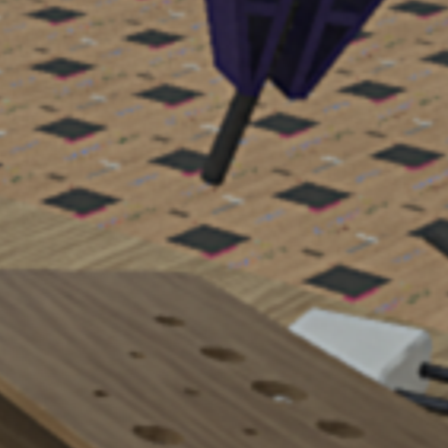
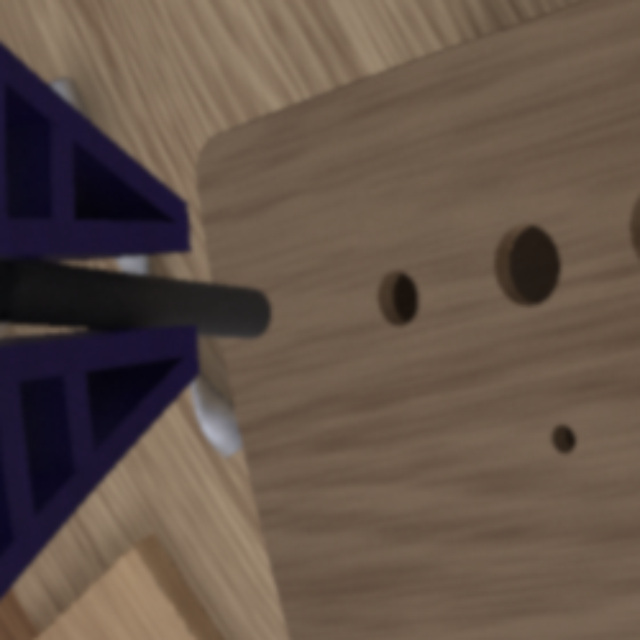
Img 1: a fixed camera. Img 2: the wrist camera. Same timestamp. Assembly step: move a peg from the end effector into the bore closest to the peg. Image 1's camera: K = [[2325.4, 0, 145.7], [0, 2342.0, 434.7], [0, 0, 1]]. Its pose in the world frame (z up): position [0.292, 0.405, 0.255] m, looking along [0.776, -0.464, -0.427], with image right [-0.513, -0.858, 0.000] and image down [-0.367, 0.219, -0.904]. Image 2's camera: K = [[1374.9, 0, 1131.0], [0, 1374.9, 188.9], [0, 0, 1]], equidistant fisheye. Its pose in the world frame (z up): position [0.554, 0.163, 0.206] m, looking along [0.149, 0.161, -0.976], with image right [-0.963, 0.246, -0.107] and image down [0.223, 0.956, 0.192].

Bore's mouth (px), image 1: [170, 321]
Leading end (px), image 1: [210, 181]
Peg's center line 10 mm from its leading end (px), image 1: [229, 137]
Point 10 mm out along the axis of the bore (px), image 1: [179, 273]
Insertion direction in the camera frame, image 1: [-0.18, 0.93, 0.32]
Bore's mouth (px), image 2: [398, 298]
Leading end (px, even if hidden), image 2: [253, 313]
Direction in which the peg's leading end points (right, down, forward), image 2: [-0.09, 0.12, 0.99]
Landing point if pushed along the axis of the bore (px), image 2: [434, 296]
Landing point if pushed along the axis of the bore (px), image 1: [181, 330]

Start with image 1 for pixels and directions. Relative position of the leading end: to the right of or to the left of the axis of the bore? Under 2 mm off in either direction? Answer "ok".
Right

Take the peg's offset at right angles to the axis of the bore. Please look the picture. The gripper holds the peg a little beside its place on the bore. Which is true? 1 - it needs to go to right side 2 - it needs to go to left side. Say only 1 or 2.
2

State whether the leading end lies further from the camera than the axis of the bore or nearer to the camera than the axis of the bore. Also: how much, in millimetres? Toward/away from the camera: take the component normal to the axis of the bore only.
5.1 mm nearer

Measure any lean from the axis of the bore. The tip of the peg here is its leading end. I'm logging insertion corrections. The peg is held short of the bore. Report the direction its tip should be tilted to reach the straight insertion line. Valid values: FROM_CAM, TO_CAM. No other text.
TO_CAM

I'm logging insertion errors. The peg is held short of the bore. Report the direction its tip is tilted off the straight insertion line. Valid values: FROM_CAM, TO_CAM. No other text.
FROM_CAM
